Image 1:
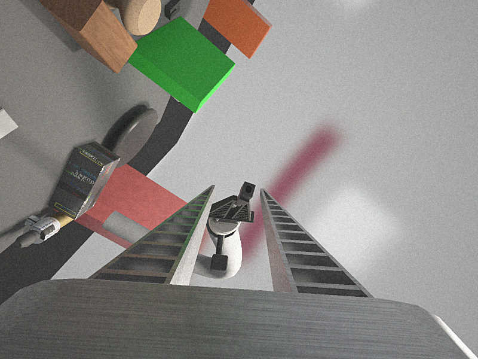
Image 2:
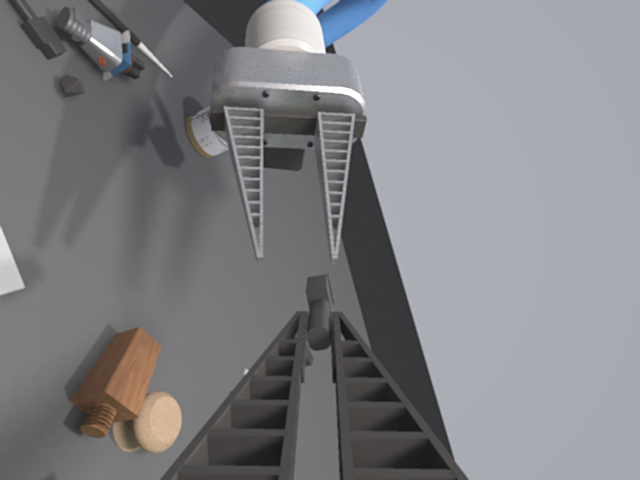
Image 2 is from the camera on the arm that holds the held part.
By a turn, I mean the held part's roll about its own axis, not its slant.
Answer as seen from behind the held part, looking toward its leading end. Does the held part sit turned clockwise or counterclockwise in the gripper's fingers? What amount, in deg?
Counterclockwise, 11 deg

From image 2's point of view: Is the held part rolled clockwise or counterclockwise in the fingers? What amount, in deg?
Counterclockwise, 11 deg

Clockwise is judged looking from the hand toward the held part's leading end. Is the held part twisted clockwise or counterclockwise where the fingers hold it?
Counterclockwise
